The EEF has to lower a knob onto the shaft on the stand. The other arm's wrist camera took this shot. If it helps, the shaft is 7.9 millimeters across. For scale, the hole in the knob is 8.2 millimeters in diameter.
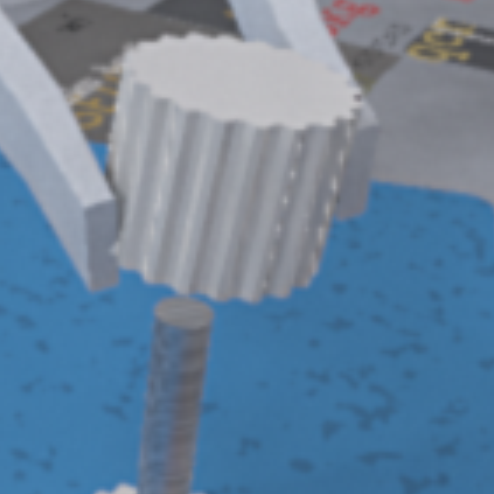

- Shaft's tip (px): [184, 312]
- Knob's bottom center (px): [205, 243]
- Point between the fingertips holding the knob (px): [231, 210]
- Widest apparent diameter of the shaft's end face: 58 px
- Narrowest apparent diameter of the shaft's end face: 31 px
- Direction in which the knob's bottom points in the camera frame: [-0.11, 0.84, 0.53]
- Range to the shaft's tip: 18.8 cm
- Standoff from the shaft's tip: 13 mm
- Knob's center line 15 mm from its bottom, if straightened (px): [219, 136]
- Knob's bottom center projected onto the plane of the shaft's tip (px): [195, 327]
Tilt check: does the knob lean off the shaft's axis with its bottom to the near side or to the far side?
Near side
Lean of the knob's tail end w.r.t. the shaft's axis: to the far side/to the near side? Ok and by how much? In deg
2° to the far side
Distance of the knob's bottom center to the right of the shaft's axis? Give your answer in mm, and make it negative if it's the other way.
2
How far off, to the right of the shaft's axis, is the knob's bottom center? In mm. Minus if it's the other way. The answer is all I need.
2
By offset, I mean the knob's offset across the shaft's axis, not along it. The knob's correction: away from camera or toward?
Away from the camera.
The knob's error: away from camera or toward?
Toward the camera.
